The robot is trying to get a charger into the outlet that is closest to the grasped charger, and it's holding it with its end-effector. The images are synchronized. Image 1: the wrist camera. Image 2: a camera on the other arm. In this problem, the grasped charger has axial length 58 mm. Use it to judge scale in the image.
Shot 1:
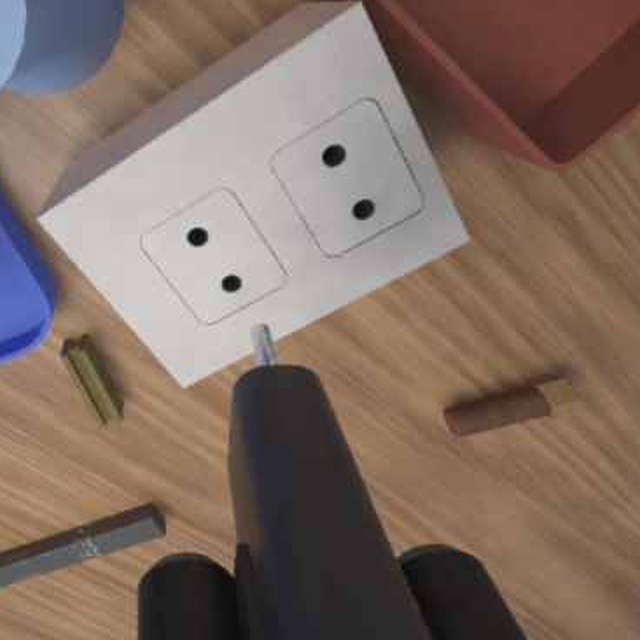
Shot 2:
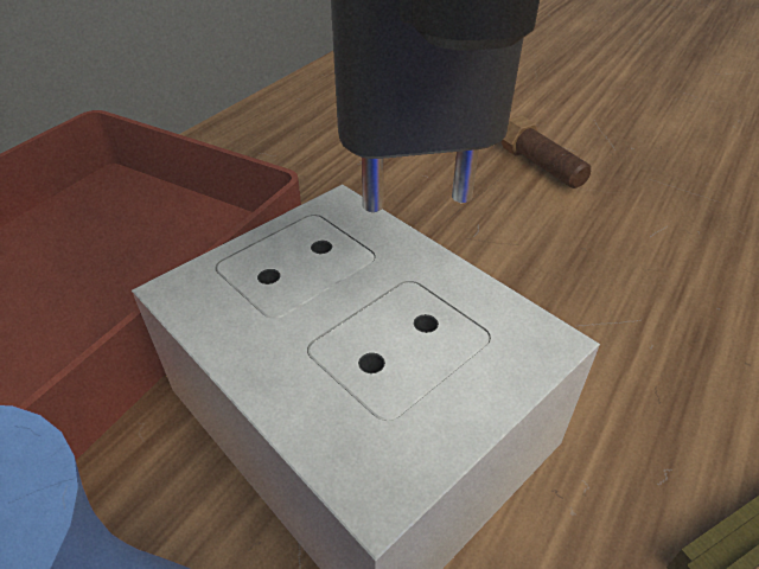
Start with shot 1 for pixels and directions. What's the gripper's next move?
Roll the charger 33° counterclockwise, as seen from its rear end. Move the charger 2.9 mm left and 4.9 mm to the near side. Then slide it straight in.
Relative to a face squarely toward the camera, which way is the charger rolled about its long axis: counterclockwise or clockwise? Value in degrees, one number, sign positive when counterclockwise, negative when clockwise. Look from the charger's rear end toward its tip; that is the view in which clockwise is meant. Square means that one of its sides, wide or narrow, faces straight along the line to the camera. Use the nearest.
-15
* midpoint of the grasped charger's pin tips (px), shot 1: (256, 365)
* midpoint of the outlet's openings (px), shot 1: (215, 261)
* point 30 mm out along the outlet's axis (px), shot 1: (231, 325)
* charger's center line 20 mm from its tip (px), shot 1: (276, 444)
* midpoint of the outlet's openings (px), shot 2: (399, 342)
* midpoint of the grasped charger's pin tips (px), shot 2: (417, 203)
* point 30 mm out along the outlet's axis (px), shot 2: (402, 249)
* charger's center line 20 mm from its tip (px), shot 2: (423, 115)
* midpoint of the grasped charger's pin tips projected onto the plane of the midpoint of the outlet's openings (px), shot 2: (411, 328)
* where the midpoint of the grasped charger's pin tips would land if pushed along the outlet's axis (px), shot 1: (228, 272)
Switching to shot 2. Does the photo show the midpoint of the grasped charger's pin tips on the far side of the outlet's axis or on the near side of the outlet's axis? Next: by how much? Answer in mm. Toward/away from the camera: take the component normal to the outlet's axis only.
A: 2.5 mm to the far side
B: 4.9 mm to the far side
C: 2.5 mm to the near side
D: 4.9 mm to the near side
B
